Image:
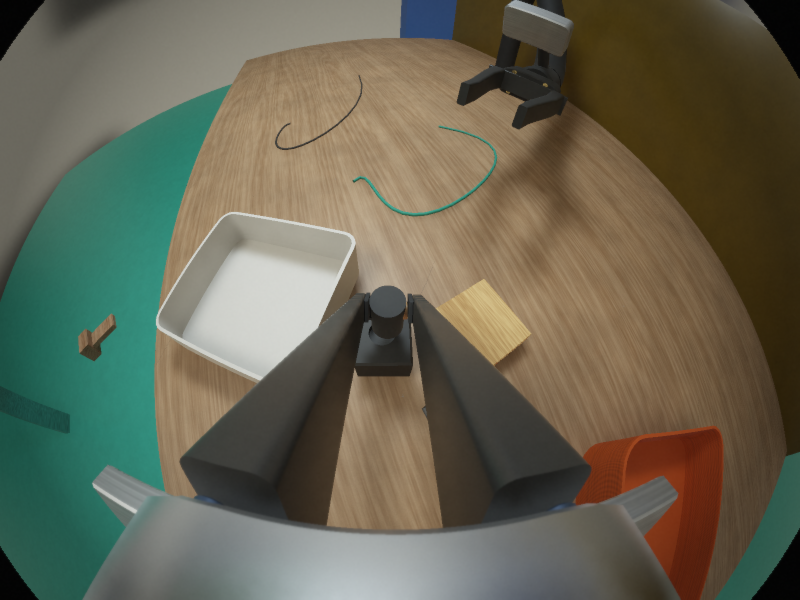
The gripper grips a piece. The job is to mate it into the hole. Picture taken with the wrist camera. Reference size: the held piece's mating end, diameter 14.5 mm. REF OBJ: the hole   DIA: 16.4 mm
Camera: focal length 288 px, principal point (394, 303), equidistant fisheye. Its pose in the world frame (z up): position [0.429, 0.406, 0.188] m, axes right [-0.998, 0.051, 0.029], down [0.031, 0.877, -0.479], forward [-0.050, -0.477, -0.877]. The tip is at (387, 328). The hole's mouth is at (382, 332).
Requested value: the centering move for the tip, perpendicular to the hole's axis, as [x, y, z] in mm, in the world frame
[3.1, -0.4, 0.0]
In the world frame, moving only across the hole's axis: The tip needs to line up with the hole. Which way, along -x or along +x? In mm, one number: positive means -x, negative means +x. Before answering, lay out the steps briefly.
Move right ≈ -3.1 mm, along [-1.00, 0.03, 0.00]
Move to the far side ≈ 0.3 mm, along [-0.03, -1.00, 0.00]
x: -3.1 × -1.0 + 0.3 × -0.03 = 3.1 mm
=> -3.1
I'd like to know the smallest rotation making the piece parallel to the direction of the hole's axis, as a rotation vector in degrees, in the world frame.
[0, 0, 0]
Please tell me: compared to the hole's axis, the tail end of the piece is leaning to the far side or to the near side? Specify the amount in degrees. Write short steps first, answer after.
If it were straight, the piece would be seen about 24° from end-on
It's seen about 24° from end-on
Its tail end leans 24 - 24 = 0°
=> 0°
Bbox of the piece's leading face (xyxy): [378, 320, 396, 336]
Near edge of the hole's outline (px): (382, 345)
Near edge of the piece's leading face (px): (387, 336)
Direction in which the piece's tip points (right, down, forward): [-0.03, 0.48, 0.88]
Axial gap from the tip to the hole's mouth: 6.9 mm
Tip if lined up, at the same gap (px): (381, 328)
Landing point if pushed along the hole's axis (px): (387, 333)
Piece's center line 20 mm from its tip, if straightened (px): (387, 313)
